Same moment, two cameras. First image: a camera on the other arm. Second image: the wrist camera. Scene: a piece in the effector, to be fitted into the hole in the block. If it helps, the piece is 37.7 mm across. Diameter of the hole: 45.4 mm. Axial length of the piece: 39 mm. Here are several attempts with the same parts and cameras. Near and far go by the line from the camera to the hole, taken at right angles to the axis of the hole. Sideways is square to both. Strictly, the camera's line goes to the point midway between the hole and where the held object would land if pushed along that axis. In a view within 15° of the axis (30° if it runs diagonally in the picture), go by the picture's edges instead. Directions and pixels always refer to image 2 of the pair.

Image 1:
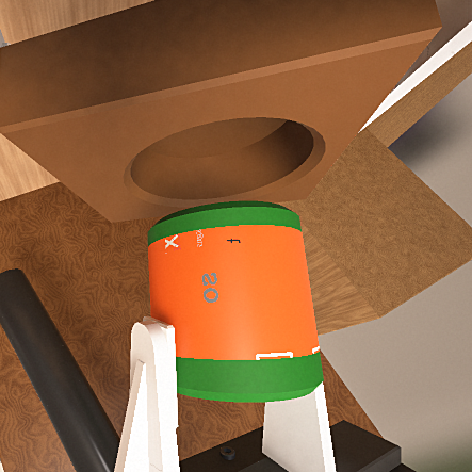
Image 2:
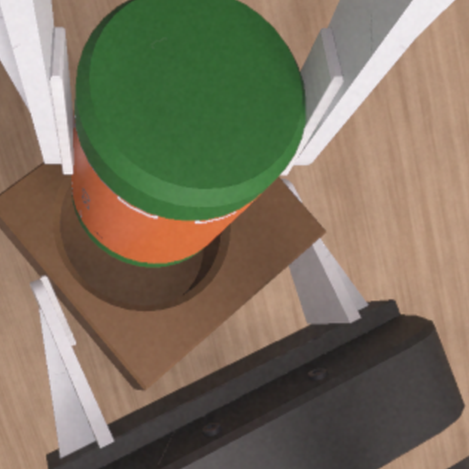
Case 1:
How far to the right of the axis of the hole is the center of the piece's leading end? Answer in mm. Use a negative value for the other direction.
-2

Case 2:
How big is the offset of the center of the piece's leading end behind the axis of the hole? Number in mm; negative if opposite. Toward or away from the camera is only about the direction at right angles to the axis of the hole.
2

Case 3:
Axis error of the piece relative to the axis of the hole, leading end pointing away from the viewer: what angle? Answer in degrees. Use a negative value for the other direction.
-0.2
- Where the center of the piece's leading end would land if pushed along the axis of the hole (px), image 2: (139, 213)
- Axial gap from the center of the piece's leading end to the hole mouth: 12 mm

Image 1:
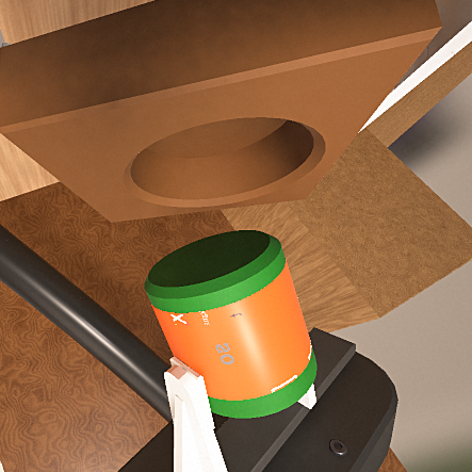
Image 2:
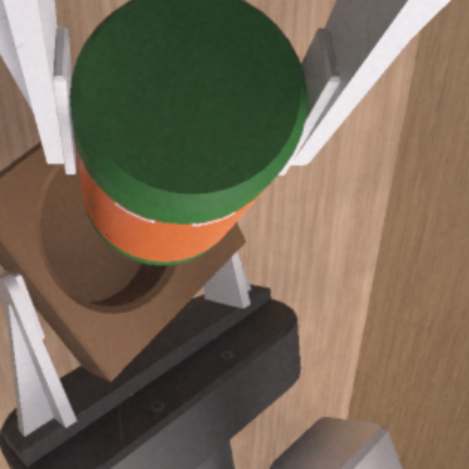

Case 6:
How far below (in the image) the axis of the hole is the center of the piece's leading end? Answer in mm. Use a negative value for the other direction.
-8

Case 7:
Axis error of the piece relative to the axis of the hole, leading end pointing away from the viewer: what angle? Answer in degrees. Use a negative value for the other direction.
26.8
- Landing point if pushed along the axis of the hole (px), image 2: (117, 201)
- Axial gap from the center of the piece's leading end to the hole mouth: 20 mm

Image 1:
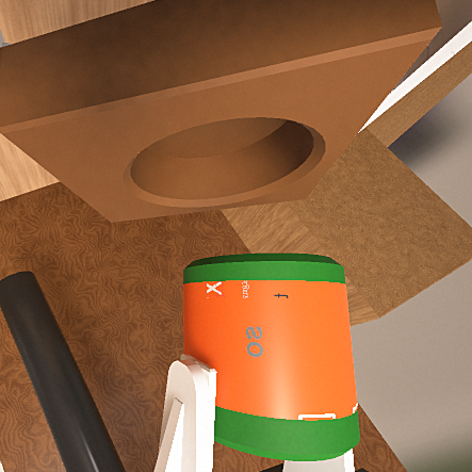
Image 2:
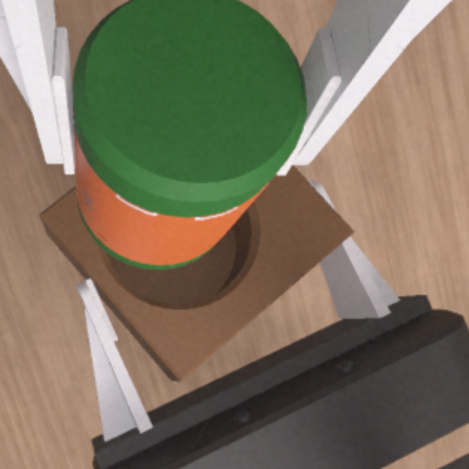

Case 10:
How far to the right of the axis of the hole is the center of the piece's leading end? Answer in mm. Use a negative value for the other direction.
-9

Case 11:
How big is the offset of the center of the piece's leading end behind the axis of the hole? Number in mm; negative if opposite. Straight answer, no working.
-4

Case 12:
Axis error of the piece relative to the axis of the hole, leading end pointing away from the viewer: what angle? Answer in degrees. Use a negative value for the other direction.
-3.8
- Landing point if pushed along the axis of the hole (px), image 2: (144, 229)
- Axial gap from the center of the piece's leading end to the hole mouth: 23 mm

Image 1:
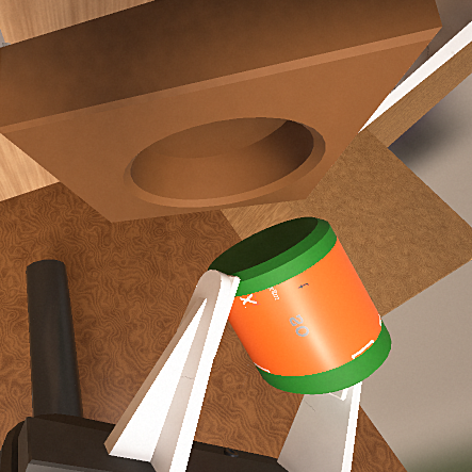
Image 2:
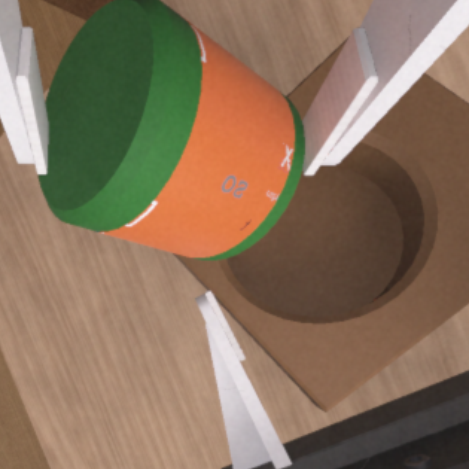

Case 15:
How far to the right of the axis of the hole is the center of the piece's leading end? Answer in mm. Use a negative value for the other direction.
-20

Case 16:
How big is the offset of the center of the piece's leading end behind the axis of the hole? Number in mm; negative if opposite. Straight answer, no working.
5
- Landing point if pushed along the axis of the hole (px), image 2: (232, 205)
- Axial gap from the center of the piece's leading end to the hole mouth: 16 mm

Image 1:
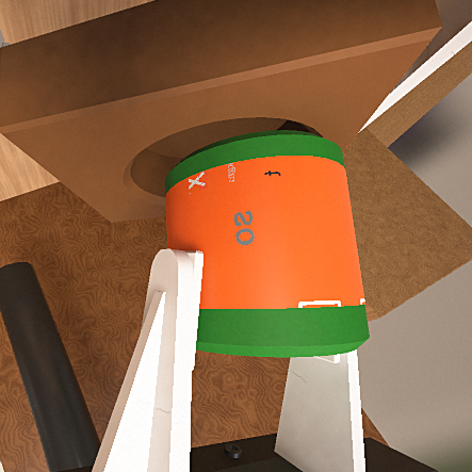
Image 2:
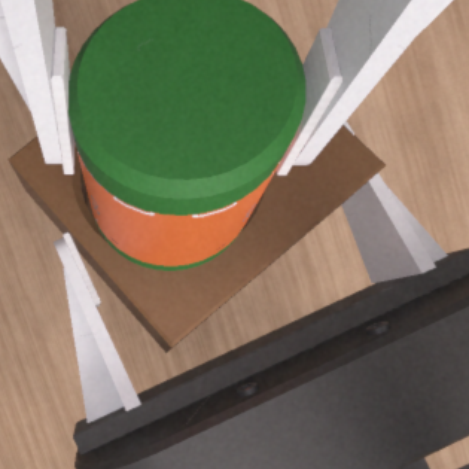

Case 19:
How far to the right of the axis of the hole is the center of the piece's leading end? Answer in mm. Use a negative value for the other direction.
1

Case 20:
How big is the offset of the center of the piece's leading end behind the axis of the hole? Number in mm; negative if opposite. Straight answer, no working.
-9

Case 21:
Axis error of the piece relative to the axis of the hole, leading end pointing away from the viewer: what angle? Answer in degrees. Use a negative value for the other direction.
-2.4
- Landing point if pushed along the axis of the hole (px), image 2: (168, 204)
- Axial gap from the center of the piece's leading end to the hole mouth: 3 mm

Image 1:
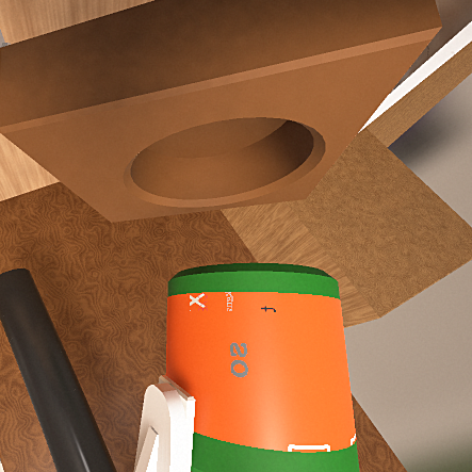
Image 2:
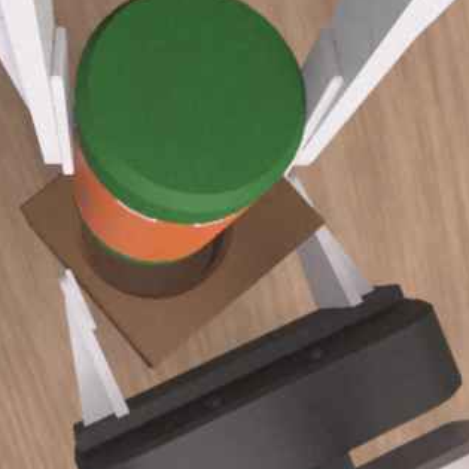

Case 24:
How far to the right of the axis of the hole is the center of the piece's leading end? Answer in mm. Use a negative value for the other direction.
-3

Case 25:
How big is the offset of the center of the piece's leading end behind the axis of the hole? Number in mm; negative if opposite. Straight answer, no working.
-3
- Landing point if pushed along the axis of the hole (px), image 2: (140, 226)
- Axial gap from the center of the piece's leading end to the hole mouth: 27 mm
